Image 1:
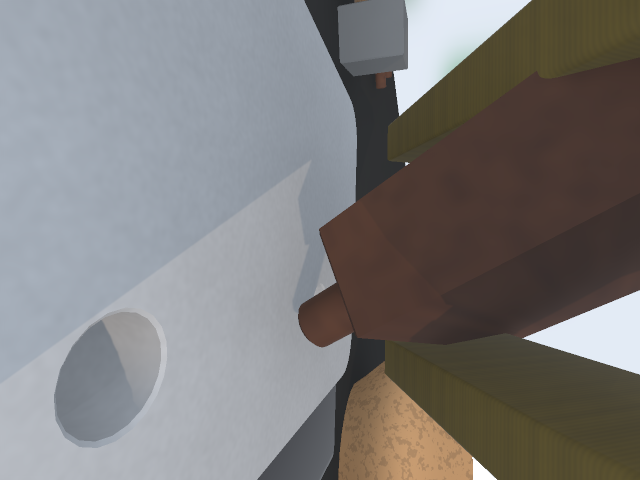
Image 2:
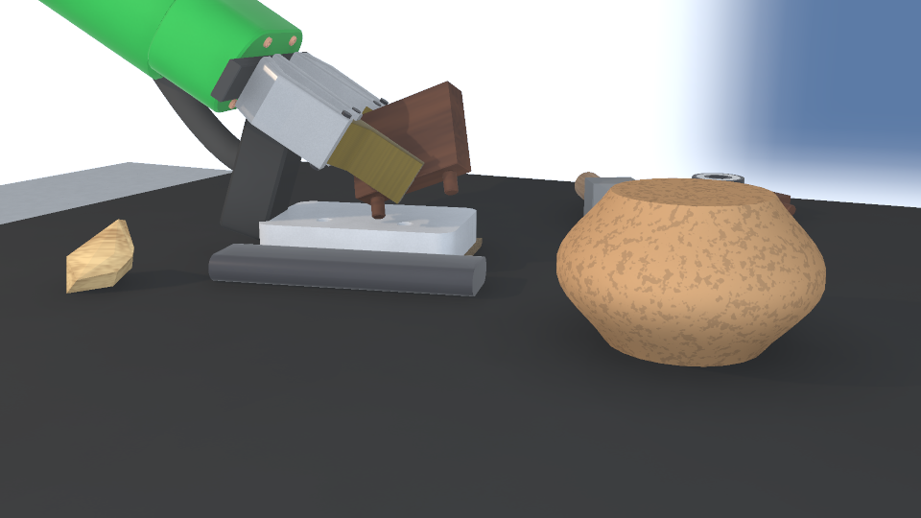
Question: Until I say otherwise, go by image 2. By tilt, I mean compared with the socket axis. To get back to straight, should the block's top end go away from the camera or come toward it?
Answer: Toward

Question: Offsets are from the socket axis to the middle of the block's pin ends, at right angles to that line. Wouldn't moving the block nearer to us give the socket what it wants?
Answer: No

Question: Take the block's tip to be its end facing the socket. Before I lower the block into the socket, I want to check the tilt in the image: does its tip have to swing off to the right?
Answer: No

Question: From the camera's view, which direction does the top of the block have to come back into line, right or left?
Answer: Right

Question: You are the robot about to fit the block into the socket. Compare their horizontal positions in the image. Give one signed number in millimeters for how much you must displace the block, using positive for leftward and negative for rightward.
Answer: +23.5 mm

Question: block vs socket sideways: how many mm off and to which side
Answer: 23.5 mm, right
